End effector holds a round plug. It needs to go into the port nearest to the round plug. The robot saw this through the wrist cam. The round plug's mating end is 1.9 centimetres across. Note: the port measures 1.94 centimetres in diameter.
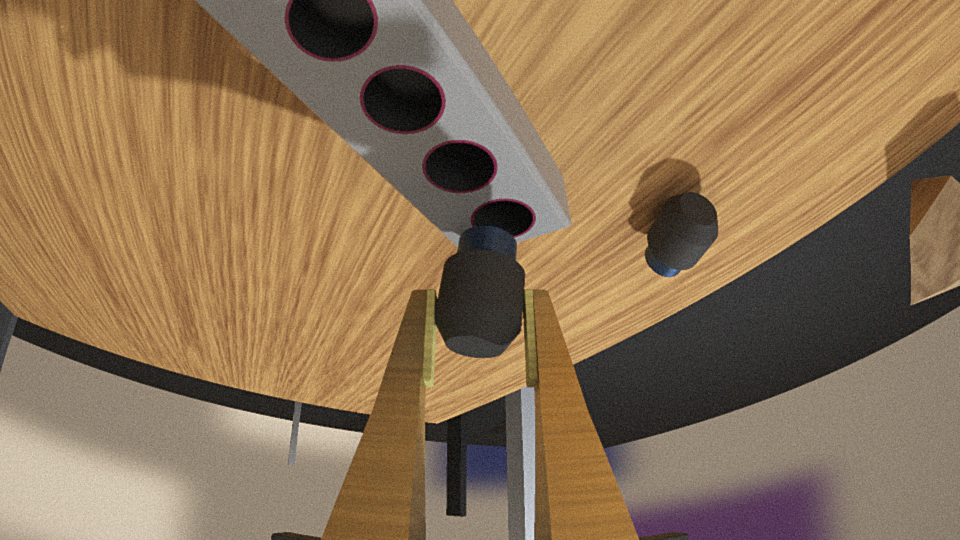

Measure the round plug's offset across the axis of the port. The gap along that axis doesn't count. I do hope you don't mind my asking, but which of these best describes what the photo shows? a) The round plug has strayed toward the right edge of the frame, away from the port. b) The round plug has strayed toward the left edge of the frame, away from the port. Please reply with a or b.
b
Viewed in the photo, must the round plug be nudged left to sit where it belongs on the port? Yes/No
No
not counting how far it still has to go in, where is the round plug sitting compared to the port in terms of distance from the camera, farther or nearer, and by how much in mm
farther, 4.2 mm
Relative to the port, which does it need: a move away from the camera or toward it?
toward
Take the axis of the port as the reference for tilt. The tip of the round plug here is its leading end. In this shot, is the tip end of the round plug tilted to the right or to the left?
It's tilted to the right.
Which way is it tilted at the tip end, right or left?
right
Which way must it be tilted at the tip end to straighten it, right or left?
left
